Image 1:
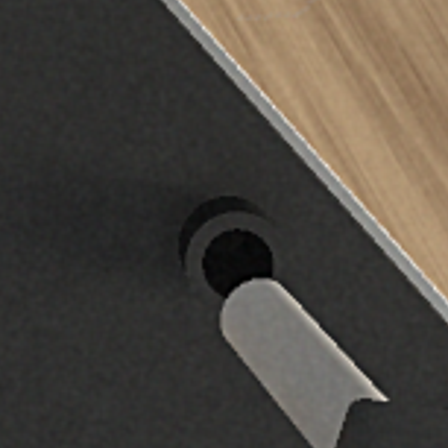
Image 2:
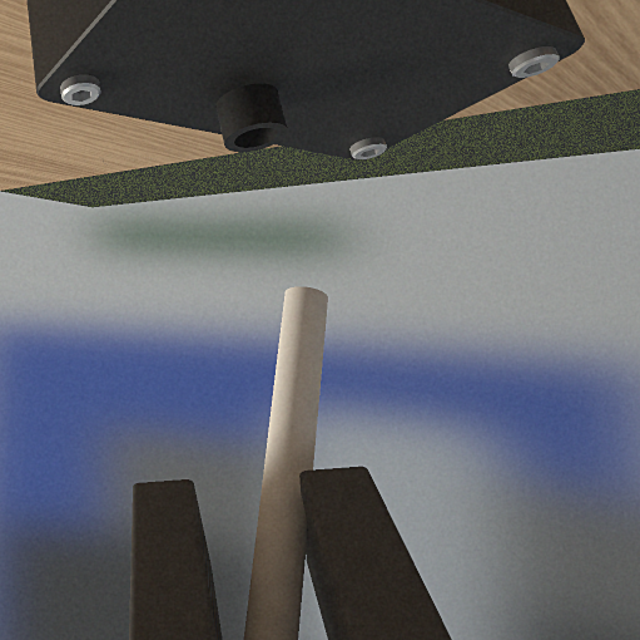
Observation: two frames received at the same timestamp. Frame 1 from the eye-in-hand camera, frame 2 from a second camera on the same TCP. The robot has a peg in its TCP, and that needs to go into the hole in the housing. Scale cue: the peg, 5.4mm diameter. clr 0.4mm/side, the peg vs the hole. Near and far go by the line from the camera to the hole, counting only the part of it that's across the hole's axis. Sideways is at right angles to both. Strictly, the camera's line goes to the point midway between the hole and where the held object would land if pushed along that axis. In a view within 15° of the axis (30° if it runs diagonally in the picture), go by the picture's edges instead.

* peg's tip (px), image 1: (256, 314)
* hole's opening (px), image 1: (238, 264)
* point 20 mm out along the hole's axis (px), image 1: (271, 332)
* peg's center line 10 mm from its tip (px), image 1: (321, 390)
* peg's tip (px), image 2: (306, 295)
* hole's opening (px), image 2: (255, 138)
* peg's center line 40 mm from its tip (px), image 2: (272, 621)
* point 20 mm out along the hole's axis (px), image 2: (286, 266)
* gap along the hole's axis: 0.0239 m
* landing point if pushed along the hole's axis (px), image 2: (267, 141)
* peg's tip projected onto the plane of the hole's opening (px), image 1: (219, 237)

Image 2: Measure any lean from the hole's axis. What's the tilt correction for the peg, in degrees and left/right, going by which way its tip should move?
16.7° left

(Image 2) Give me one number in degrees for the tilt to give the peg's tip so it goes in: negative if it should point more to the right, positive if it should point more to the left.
+16.7°

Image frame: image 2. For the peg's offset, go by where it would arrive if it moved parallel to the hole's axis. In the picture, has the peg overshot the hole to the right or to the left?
It has overshot to the right.

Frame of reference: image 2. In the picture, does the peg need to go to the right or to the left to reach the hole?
It needs to go to the left.

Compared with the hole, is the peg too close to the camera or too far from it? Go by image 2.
Too far

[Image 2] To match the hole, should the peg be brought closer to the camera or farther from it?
Closer

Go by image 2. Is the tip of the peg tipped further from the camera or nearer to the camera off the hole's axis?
further

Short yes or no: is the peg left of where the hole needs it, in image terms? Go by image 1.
Yes

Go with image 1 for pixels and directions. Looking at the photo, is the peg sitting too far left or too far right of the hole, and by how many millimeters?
Too far left, 1.6 mm
